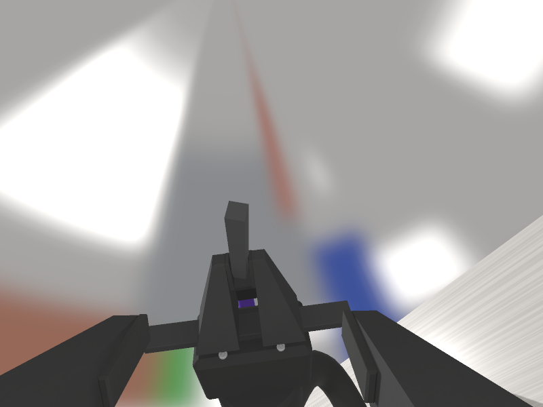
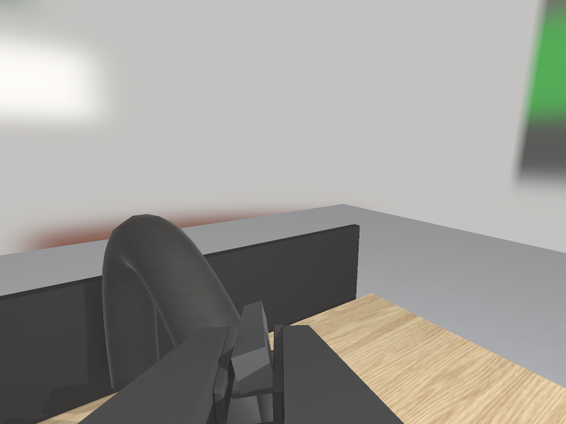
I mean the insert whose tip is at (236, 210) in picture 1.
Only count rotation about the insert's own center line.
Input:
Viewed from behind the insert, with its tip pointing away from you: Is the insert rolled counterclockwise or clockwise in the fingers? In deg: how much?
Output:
counterclockwise, 15.7 degrees
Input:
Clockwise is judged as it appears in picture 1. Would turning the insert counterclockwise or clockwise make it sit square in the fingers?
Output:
counterclockwise
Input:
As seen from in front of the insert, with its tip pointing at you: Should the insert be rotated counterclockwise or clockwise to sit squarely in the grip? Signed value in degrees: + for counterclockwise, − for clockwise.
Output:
+15.7
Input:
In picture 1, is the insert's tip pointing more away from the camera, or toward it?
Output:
toward
